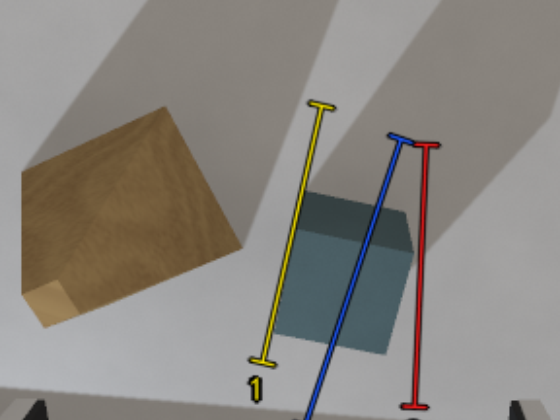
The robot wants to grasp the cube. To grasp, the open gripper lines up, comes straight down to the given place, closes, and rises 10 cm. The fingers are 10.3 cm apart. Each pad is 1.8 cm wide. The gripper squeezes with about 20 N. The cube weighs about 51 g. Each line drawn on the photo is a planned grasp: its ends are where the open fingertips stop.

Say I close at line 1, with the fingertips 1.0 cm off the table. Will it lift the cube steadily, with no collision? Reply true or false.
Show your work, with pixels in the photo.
Open fingertips: [262, 362] and [321, 105]
Way in: clear.
The fingers overlap it by 2.8 cm from their tips.
Width at the pads: 3.7 cm
Once gripped, the pads press on it head-on.
Weight: about 51 g
Center of mass: [343, 269], 1.7 cm horizontally from the middle of where it's gripped
The pads can hold that.
Answer: true
